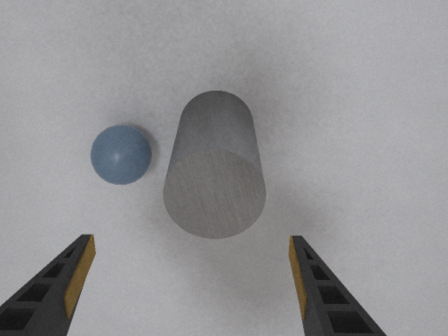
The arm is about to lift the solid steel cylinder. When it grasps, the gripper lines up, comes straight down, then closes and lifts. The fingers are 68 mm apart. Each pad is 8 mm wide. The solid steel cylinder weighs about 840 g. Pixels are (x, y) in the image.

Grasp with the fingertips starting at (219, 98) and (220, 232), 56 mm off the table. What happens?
It's held firmly, and lifts cleanly.
